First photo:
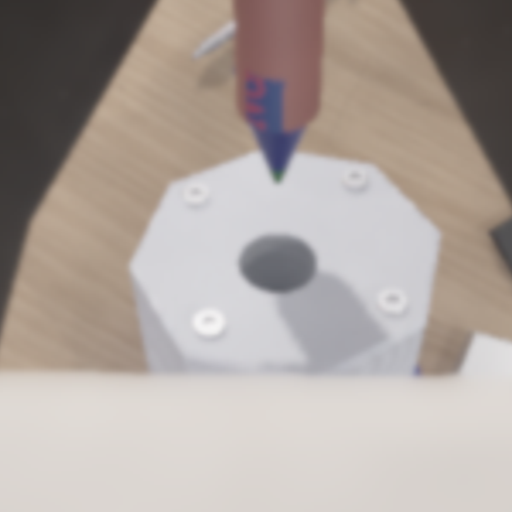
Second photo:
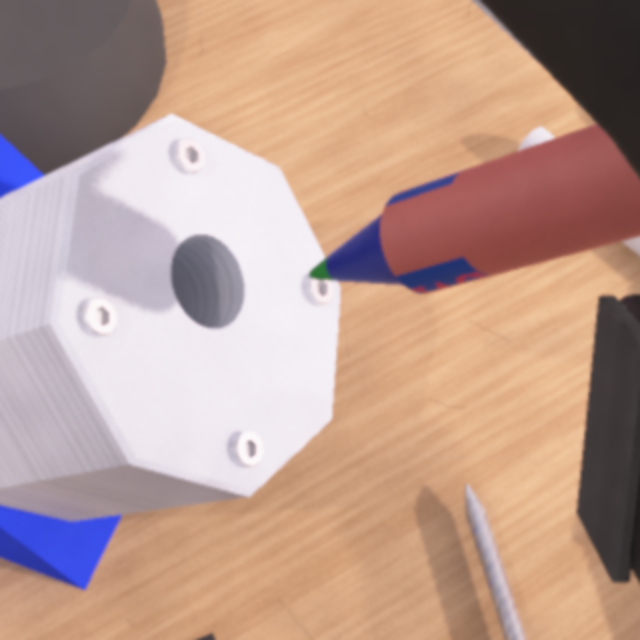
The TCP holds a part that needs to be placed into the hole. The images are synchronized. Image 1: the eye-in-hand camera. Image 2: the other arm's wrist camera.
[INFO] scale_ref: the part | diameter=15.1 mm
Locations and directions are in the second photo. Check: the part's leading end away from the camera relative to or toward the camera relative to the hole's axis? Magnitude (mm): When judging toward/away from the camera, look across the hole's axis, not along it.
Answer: away, 2.4 mm
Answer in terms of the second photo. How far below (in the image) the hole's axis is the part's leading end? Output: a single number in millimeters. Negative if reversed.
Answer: 4.0
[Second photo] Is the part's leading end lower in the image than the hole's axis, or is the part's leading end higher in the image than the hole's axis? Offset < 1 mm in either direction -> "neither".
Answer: lower
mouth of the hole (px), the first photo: (277,262)
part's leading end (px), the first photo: (277,181)
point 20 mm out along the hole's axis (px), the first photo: (278,200)
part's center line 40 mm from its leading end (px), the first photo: (279,20)
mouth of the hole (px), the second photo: (208,281)
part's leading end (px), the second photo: (311,274)
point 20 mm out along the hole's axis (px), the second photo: (292,253)
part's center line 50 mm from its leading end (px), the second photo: (588,189)
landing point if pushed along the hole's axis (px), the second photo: (226,301)
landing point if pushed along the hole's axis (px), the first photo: (277,245)
